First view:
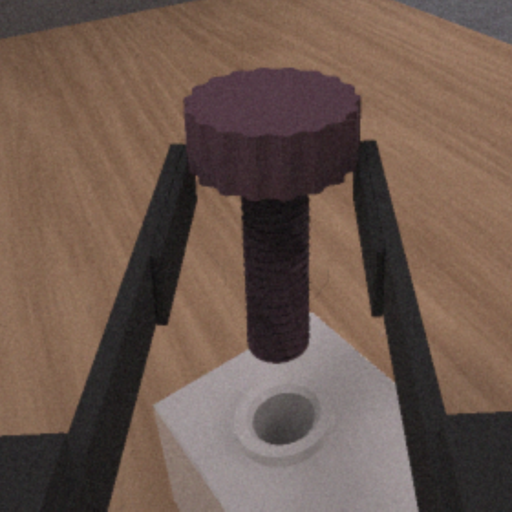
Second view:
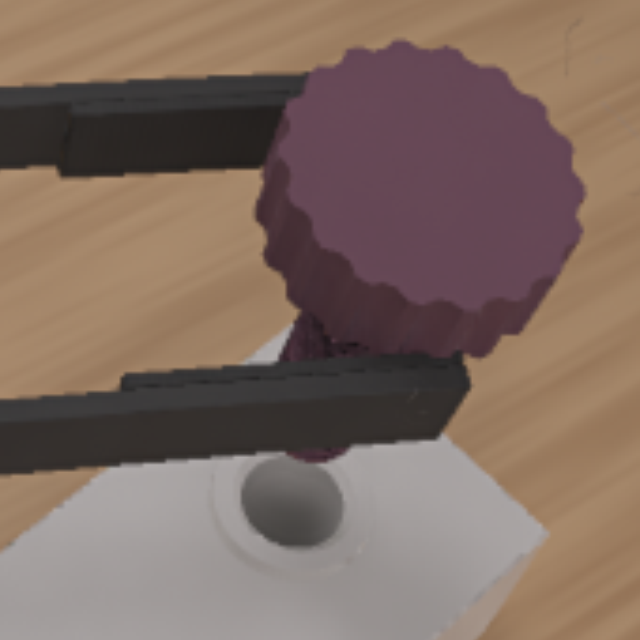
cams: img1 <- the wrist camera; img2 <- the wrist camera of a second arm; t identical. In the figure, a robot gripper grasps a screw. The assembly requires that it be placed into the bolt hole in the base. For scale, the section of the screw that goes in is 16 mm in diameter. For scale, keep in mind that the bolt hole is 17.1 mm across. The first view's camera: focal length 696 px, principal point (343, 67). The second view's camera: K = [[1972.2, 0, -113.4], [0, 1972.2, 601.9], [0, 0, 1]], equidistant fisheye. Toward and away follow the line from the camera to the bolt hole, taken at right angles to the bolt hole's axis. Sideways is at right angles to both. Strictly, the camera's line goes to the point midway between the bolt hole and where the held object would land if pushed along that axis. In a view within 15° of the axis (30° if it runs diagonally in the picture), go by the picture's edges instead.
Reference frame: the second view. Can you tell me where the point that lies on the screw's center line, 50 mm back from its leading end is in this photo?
(399, 241)
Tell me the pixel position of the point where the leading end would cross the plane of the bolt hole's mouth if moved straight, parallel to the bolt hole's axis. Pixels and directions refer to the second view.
(272, 508)
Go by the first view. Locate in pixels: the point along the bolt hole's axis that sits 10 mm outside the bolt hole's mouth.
(279, 385)
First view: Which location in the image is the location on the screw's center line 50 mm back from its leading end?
(274, 165)
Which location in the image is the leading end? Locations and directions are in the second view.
(309, 417)
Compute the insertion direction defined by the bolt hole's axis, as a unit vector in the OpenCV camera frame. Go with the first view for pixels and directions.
[0.07, 0.93, 0.36]
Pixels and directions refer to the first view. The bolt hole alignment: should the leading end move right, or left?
Left
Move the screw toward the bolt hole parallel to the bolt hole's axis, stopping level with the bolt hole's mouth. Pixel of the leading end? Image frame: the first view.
(290, 425)
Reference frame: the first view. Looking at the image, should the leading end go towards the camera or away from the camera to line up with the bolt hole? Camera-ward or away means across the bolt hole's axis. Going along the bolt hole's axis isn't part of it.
Away
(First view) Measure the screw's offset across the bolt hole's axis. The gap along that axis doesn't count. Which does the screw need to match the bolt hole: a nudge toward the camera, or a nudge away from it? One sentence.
It needs a nudge away from the camera.
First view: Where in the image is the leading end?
(278, 342)
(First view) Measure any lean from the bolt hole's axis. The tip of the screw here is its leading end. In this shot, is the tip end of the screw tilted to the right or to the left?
It's tilted to the left.
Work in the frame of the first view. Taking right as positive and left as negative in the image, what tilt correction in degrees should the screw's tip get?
5°
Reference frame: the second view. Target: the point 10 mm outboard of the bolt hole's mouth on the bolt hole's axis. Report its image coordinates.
(307, 465)
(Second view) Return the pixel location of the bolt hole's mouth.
(294, 496)
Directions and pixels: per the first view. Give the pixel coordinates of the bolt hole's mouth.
(283, 413)
